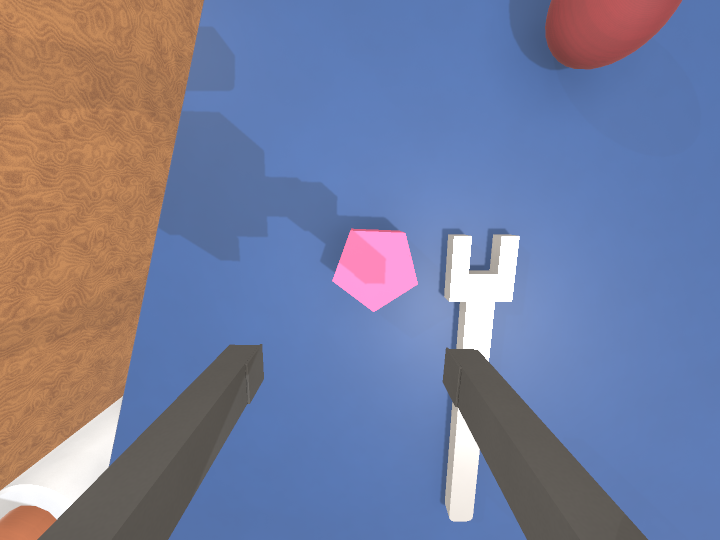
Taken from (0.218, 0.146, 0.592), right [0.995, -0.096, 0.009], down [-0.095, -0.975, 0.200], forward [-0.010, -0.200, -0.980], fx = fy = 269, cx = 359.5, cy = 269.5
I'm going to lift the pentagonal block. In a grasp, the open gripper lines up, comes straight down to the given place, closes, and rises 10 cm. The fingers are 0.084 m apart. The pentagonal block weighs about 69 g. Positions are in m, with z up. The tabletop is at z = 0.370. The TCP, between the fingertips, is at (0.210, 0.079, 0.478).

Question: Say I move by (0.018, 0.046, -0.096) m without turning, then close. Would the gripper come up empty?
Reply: No.

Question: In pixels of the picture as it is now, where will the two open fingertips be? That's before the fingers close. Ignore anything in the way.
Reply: (318, 239) and (426, 242)

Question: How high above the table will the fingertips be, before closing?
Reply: 0.013 m
